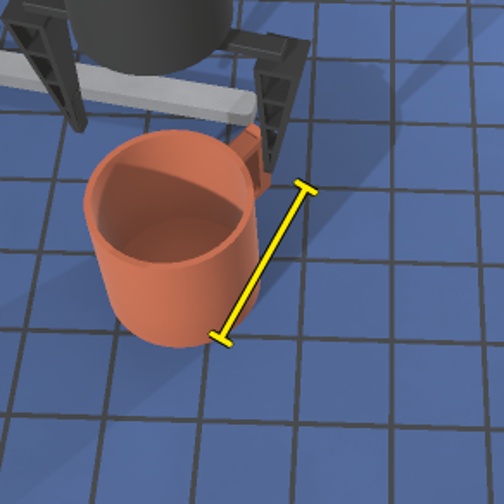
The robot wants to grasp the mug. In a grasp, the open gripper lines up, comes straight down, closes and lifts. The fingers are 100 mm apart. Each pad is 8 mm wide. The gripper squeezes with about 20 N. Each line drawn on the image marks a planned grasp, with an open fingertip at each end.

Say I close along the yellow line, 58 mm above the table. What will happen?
The fingers miss it, and close on air.
